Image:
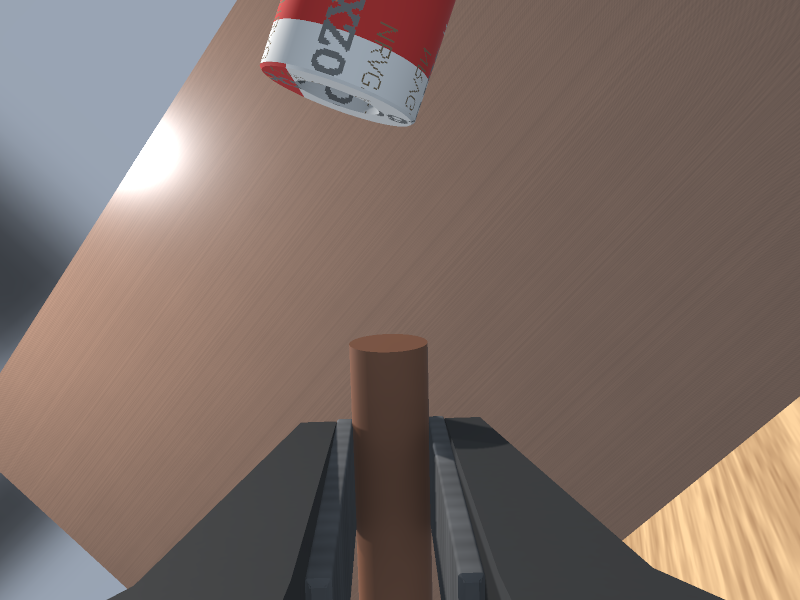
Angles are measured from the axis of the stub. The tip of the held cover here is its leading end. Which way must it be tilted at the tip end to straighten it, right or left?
right
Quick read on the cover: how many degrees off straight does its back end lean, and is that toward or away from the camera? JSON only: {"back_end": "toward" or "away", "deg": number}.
{"back_end": "away", "deg": 5}
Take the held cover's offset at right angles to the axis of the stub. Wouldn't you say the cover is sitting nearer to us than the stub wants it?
No
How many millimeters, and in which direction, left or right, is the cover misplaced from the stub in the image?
4.6 mm, left
